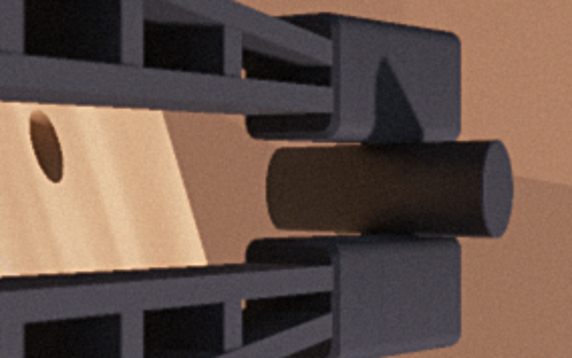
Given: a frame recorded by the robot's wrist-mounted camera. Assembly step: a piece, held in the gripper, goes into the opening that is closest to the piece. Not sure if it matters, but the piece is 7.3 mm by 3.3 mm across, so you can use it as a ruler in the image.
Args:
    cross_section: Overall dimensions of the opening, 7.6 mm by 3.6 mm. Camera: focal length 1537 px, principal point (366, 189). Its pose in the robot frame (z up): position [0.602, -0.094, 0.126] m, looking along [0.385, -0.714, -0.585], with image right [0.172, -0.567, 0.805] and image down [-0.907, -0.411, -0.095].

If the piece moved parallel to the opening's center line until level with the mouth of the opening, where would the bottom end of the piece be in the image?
(67, 215)
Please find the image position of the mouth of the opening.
(46, 146)
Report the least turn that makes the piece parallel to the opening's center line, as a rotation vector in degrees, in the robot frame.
[12, 11, 0]
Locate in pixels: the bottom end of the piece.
(280, 189)
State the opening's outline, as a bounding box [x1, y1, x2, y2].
[28, 108, 63, 183]
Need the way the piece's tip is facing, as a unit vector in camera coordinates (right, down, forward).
[-0.62, 0.00, 0.79]
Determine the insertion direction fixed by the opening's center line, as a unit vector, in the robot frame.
[0.00, 0.00, -1.00]
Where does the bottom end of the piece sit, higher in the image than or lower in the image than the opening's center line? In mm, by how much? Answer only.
Lower, 6.9 mm
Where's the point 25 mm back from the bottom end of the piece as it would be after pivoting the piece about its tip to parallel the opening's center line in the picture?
(529, 158)
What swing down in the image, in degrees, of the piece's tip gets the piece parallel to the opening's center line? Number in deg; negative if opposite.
4
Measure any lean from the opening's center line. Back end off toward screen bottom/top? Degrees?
Toward screen bottom, 4°
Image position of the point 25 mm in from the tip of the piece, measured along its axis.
(473, 189)
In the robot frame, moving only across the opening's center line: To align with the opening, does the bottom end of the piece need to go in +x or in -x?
+x
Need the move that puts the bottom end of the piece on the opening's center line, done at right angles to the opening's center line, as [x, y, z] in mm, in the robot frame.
[5.3, 4.6, 0.0]
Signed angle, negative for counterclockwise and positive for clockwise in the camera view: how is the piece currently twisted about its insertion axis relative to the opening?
19°
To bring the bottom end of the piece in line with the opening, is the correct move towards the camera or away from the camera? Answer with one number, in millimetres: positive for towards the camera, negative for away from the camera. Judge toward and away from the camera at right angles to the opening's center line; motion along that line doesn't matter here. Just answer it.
1.3
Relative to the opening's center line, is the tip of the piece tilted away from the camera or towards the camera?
Away
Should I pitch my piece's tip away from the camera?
No.
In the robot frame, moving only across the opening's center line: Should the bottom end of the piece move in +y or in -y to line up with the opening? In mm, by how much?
+y, 4.6 mm
